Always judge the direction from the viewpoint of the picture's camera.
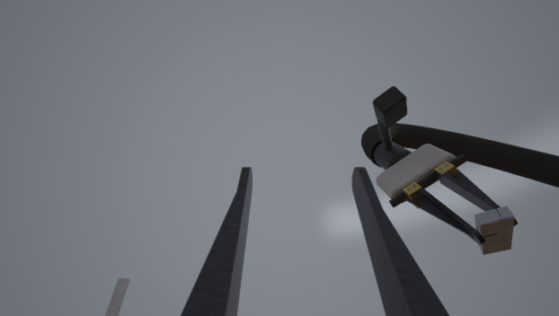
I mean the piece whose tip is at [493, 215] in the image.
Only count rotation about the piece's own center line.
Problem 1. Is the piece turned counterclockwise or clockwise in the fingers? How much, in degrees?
18° clockwise
